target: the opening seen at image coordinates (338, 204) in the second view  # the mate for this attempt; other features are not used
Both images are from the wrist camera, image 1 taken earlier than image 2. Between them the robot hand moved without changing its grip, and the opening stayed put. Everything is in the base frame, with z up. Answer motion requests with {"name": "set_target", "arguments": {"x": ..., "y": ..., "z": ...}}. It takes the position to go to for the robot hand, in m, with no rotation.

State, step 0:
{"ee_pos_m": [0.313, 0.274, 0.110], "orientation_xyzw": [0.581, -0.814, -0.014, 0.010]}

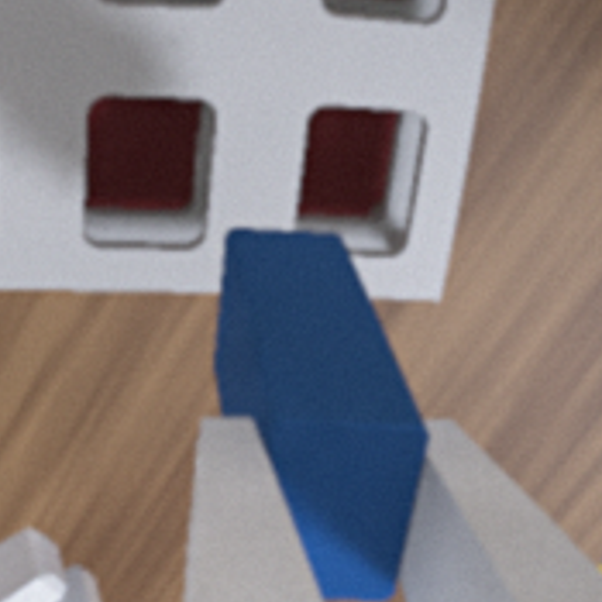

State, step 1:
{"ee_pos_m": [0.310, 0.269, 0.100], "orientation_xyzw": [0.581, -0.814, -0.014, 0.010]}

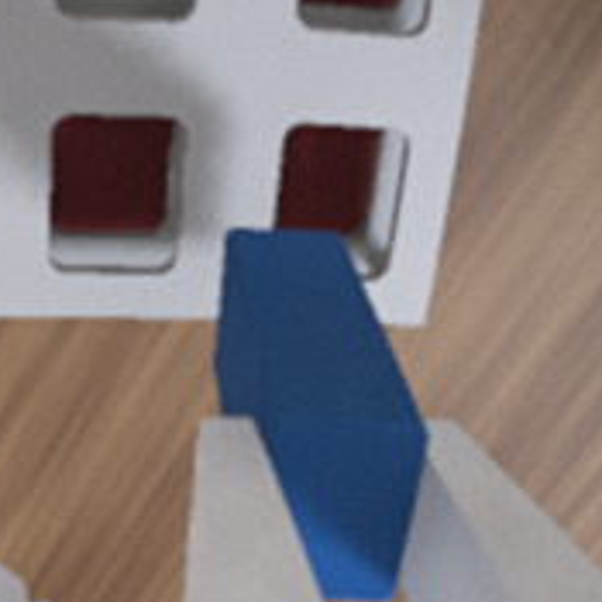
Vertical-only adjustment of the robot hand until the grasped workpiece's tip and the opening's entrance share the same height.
{"name": "set_target", "arguments": {"x": 0.310, "y": 0.269, "z": 0.080}}
